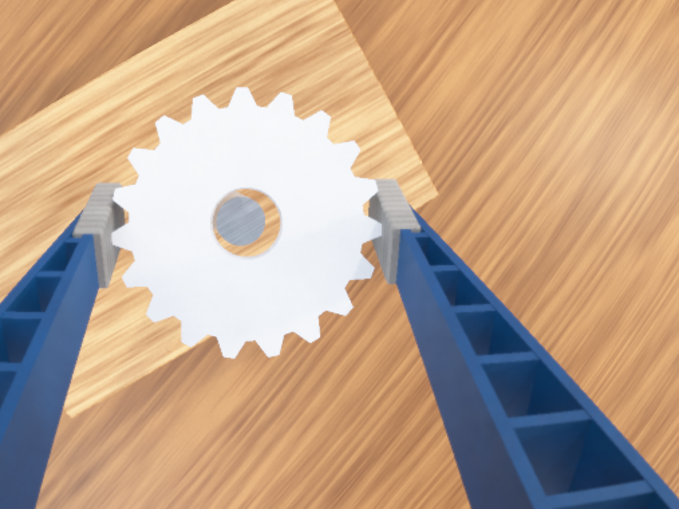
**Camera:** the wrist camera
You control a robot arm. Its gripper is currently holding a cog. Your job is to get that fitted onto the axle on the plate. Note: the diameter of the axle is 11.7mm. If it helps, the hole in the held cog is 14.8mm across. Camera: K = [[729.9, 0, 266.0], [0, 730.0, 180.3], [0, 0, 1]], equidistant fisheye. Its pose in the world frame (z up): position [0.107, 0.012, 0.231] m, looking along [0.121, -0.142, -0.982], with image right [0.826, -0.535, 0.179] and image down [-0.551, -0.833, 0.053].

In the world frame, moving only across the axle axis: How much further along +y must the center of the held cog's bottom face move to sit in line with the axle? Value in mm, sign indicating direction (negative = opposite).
-1.4

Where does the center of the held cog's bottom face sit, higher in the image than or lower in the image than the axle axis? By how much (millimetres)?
Higher, 1.1 mm

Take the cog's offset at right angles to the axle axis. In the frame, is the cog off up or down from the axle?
up

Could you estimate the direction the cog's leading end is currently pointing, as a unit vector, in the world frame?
[0.07, -0.16, -0.98]

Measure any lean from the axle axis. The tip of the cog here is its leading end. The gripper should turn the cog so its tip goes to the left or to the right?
So the tip goes to the left.

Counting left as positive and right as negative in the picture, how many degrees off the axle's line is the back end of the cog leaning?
9°

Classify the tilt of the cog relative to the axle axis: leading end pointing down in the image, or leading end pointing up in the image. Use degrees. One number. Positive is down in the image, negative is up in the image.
6

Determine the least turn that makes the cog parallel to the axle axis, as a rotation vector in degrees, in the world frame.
[9, 4, 0]

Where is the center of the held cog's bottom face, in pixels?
(246, 222)

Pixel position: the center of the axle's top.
(241, 221)

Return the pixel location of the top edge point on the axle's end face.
(240, 196)

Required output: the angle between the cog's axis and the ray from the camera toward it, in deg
1°

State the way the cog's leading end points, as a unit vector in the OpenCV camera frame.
[-0.03, 0.04, 1.00]
